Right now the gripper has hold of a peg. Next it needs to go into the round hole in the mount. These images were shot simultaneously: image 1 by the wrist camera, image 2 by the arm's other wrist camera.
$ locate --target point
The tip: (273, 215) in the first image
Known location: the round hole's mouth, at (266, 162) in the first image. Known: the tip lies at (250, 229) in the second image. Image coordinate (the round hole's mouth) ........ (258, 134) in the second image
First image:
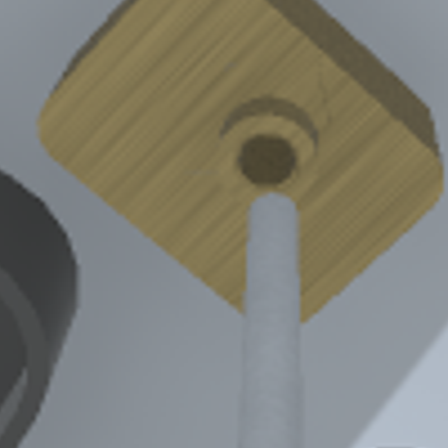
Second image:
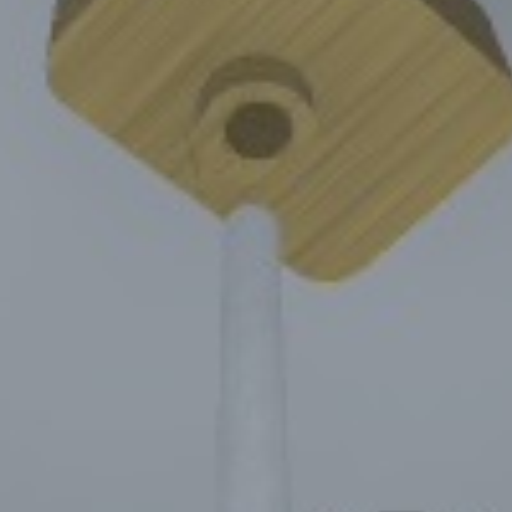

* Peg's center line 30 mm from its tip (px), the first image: (270, 431)
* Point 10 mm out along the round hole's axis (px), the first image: (261, 205)
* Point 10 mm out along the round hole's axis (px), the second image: (264, 199)
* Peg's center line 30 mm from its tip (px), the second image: (253, 486)
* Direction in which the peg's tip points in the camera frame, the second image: [-0.01, -0.53, 0.85]
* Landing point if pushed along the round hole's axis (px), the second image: (244, 141)
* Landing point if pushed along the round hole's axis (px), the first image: (279, 157)
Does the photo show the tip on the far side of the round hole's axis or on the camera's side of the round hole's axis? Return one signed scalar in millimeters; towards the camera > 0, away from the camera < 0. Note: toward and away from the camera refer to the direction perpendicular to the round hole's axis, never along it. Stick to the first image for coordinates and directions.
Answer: 0.7
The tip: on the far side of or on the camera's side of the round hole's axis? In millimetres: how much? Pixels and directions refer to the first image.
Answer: Camera's side, 0.7 mm
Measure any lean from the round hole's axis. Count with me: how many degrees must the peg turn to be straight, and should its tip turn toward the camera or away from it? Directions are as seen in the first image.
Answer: 3.8 degrees, away from the camera.
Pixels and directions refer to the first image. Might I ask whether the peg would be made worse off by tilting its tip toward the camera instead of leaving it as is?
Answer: Yes
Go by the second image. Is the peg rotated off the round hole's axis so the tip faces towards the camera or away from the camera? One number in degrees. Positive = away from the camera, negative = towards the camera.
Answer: 4.2
